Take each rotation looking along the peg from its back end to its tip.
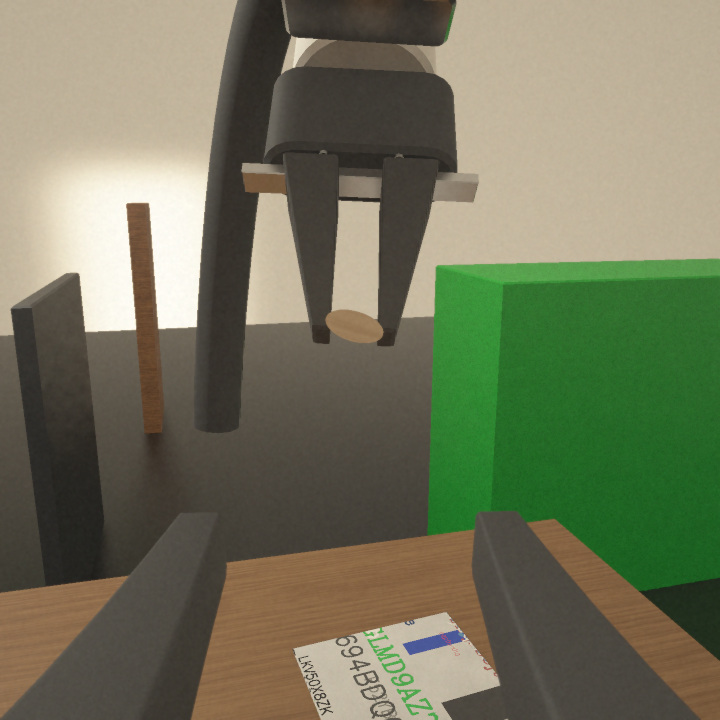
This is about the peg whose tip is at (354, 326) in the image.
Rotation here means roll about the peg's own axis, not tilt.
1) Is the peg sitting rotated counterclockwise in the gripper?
Yes
